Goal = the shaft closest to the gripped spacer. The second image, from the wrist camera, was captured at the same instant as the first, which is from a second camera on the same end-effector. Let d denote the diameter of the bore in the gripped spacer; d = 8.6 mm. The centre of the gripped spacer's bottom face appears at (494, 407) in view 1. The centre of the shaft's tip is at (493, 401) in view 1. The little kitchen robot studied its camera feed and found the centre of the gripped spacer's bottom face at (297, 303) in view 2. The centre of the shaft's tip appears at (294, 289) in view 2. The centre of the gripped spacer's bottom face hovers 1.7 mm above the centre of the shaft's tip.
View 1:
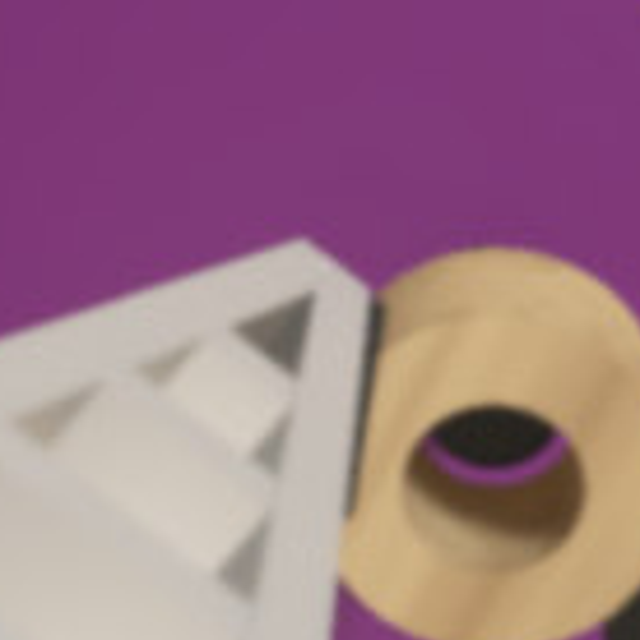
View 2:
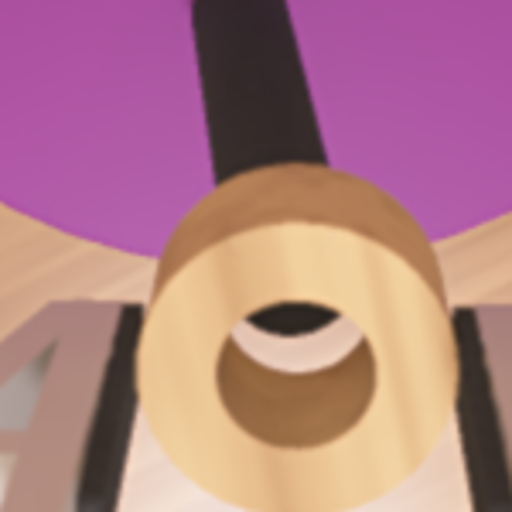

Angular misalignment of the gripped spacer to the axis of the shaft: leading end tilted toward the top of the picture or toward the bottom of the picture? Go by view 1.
Up

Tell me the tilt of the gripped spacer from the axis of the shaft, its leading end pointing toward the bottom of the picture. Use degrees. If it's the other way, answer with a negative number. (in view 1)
-11

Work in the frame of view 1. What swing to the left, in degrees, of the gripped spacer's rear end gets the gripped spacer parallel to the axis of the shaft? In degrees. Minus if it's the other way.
-1

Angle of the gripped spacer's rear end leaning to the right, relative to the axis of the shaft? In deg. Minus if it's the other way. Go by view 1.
-1

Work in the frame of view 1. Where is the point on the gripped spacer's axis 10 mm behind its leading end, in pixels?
(493, 480)

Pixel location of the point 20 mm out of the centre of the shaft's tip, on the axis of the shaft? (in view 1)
(500, 476)

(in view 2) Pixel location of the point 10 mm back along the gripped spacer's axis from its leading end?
(296, 367)

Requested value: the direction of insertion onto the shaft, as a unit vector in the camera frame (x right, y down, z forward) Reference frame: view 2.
[-0.03, -0.53, 0.85]

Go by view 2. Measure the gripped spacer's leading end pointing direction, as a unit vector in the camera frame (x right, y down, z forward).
[0.08, -0.39, 0.92]

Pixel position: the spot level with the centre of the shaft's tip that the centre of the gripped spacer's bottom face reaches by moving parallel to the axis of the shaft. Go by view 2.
(294, 289)

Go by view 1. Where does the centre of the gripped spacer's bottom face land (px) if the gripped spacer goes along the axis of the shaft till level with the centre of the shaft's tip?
(493, 401)
